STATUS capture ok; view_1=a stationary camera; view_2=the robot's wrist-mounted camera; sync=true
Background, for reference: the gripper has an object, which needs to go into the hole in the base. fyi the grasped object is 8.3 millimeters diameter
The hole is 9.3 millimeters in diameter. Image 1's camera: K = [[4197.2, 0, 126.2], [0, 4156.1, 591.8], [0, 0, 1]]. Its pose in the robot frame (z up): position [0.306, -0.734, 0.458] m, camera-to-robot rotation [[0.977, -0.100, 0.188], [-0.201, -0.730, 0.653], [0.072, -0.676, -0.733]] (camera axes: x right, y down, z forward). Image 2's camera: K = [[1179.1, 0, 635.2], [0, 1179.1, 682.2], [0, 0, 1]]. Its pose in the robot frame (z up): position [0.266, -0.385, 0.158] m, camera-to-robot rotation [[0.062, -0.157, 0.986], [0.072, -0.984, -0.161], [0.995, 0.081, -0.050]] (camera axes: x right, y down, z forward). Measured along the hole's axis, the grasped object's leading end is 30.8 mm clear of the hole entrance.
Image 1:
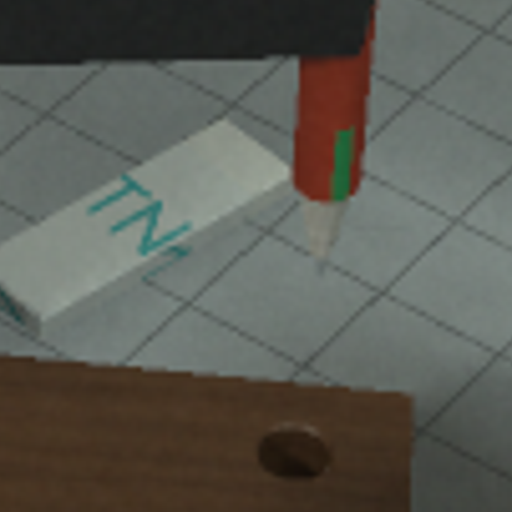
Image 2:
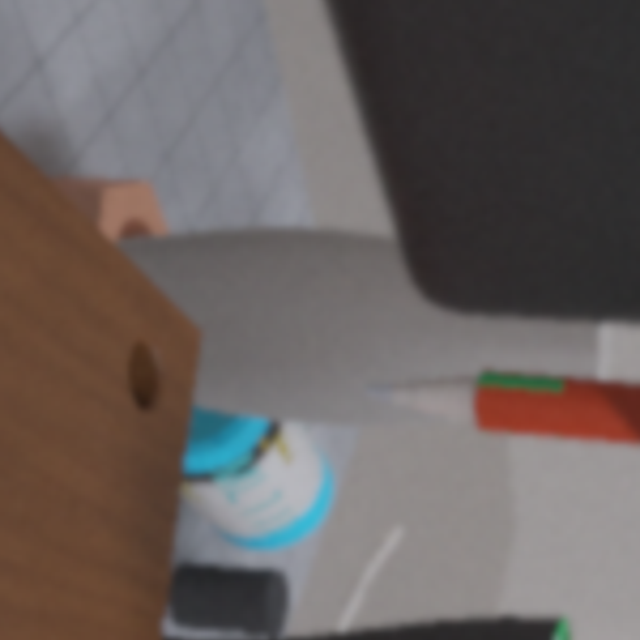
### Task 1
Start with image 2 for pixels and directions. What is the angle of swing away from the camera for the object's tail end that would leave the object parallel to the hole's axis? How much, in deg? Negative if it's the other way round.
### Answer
+3
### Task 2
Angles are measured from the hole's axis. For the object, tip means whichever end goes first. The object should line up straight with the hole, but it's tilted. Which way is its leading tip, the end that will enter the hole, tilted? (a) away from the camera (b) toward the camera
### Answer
a
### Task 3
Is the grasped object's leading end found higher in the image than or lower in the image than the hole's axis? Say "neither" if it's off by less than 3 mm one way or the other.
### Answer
neither
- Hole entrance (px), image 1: (293, 451)
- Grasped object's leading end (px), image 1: (318, 276)
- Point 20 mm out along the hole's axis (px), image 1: (310, 339)
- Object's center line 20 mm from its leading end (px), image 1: (328, 157)
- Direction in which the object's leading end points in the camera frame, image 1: [-0.02, 0.66, 0.75]
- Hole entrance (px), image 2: (146, 375)
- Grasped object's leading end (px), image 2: (365, 390)
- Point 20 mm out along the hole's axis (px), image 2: (288, 385)
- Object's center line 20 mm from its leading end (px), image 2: (507, 402)
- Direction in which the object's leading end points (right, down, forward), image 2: [-0.99, -0.11, 0.10]
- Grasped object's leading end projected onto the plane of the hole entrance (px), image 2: (146, 375)
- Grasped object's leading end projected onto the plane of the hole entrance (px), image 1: (293, 451)
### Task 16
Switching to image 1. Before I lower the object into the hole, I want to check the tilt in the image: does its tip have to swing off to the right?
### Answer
No
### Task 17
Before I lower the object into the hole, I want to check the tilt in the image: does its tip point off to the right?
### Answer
Yes
